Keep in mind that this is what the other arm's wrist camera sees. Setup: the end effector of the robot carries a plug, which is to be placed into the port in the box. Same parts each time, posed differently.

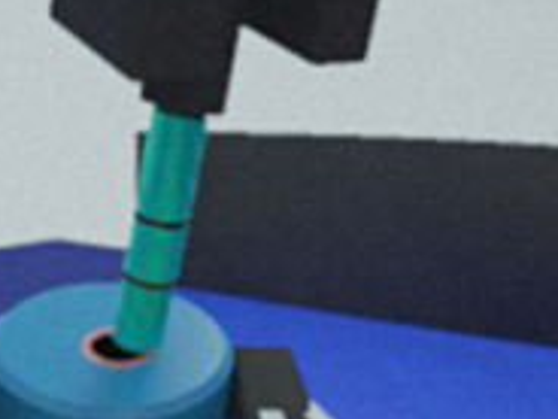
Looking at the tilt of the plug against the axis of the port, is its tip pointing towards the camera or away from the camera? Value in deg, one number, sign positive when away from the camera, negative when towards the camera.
-4

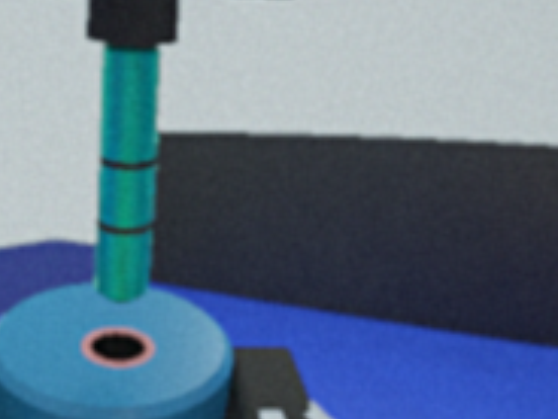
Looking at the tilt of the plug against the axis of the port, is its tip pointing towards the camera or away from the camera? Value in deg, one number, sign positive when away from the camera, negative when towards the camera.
0

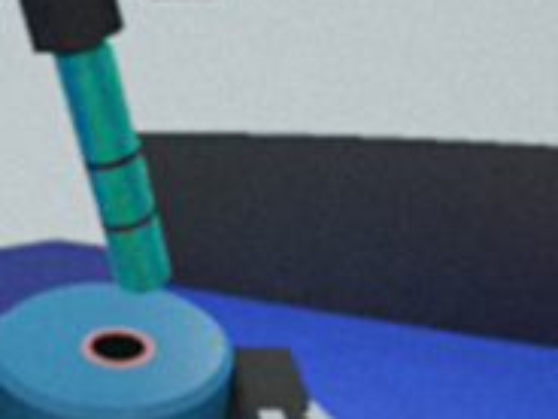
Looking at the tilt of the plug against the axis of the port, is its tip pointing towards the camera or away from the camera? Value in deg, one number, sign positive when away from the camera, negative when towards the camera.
+6
